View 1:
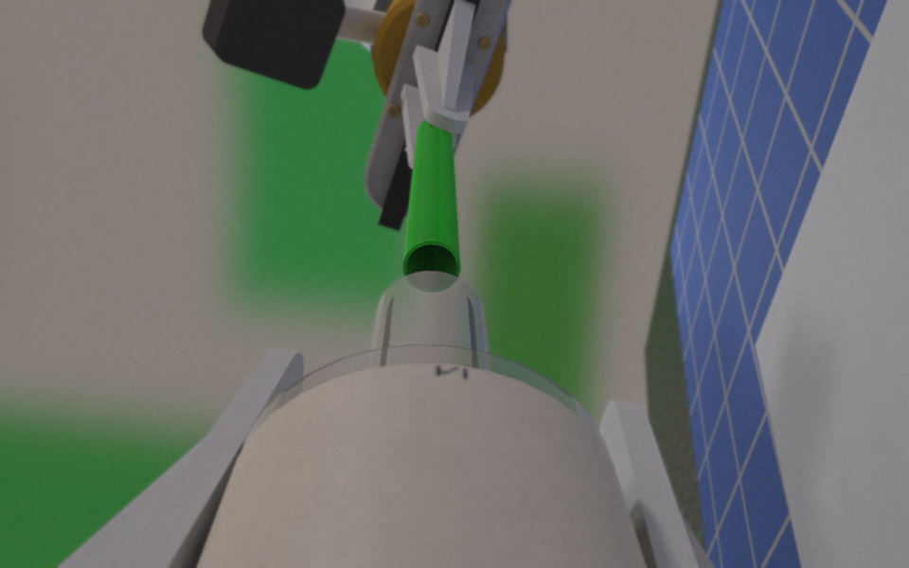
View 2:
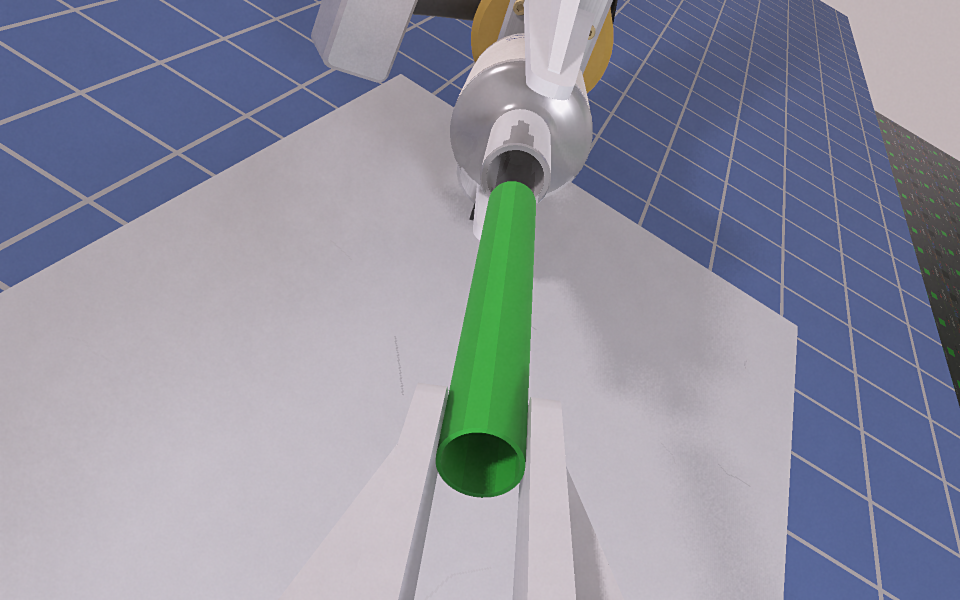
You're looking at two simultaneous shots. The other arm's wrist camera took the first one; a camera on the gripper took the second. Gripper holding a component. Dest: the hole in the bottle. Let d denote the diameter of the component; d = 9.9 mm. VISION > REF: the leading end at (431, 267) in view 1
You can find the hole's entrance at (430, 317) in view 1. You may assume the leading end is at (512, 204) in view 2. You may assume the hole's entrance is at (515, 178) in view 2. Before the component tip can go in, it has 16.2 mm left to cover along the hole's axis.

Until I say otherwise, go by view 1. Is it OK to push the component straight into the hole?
Yes. It's lined up and straight, so push it straight in.
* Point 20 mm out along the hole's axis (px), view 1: (431, 257)
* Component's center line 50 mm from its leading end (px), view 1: (433, 170)
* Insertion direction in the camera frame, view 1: [0.01, 0.48, -0.88]
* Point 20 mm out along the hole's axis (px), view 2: (511, 210)
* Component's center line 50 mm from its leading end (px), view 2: (496, 328)
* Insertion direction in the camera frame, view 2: [0.09, -0.48, 0.87]
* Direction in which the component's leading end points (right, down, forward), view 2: [0.09, -0.48, 0.87]
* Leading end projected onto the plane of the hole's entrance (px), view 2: (515, 178)
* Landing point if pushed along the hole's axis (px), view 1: (430, 317)
